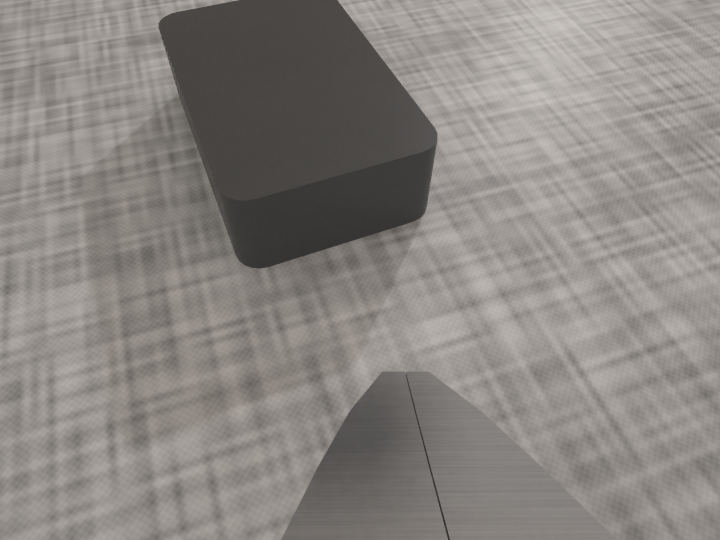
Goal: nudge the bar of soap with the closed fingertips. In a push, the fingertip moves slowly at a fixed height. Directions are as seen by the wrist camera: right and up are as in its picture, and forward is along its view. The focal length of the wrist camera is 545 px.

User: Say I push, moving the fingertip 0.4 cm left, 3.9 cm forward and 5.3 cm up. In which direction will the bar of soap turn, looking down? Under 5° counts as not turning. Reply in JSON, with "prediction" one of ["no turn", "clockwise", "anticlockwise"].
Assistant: {"prediction": "anticlockwise"}
